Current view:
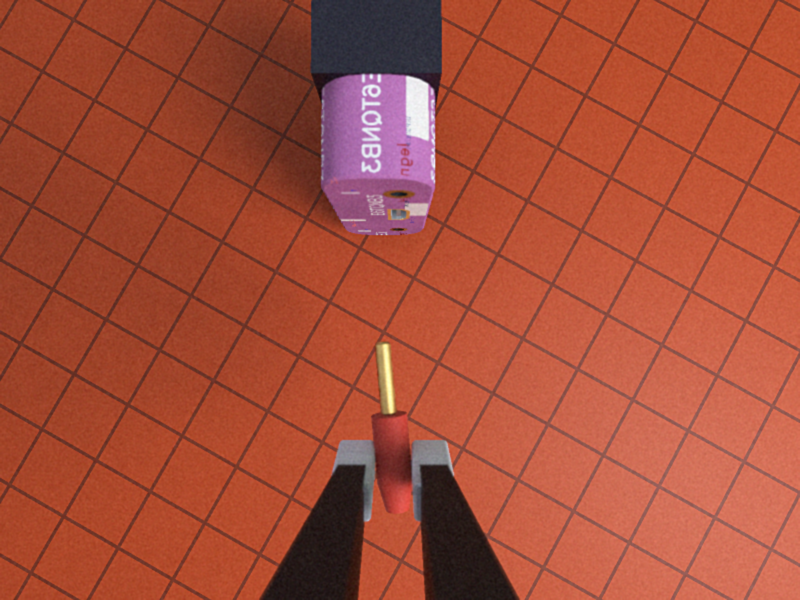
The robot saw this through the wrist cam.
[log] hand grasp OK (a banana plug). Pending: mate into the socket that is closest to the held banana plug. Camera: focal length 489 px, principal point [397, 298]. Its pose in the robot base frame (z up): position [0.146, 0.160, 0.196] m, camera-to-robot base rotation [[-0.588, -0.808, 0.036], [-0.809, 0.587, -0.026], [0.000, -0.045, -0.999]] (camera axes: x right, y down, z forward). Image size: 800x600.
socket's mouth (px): [398, 194]
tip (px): [382, 341]
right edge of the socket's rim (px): [407, 194]
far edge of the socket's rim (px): [398, 196]
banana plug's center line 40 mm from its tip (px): [397, 504]
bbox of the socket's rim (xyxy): [390, 191, 407, 196]
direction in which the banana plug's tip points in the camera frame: [-0.09, -1.00, 0.04]
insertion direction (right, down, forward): [0.00, -1.00, 0.04]
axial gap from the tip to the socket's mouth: 39 mm
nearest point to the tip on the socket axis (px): [398, 340]
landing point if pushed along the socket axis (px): [382, 187]
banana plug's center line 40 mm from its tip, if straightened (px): [382, 505]
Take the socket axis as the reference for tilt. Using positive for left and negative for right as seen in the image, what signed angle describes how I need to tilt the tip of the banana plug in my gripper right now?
-5°
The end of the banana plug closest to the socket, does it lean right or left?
It leans left.
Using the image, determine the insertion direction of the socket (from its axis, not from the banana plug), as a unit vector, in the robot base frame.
[0.81, -0.59, 0.00]
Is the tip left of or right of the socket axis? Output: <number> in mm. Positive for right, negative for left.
-4
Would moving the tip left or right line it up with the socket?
right
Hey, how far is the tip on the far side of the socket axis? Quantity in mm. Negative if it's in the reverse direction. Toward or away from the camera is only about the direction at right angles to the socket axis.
-6
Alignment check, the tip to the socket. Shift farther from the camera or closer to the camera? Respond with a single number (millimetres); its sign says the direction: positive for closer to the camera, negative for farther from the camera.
-6
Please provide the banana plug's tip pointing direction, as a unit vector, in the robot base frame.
[0.86, -0.51, 0.01]
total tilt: 5°
